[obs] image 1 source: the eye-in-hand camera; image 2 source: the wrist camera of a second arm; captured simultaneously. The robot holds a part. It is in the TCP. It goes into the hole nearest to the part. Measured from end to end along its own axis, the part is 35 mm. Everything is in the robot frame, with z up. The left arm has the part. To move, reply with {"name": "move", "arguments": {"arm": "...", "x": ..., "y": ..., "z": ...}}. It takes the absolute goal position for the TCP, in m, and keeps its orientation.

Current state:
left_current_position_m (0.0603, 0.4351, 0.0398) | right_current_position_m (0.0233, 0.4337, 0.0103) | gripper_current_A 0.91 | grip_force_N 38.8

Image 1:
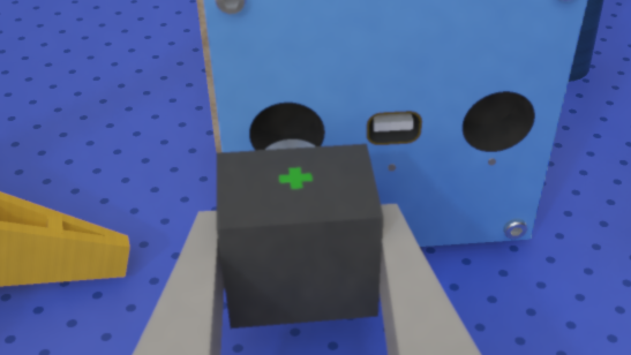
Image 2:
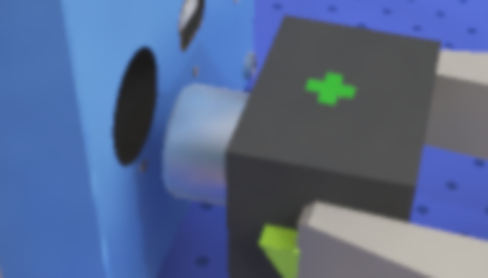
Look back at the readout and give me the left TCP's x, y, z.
(0.0603, 0.4351, 0.0398)
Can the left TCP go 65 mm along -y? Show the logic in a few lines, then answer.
Now at (0.0603, 0.4351, 0.0398)
Move by (0.0000, -0.0650, 0.0000)
x: 0.0603 + 0.0000 = 0.0603
y: 0.4351 - 0.0650 = 0.3701
z: 0.0398 + 0.0000 = 0.0398
So: {"name": "move", "arguments": {"arm": "left", "x": 0.0603, "y": 0.3701, "z": 0.0398}}
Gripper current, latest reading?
0.91 A
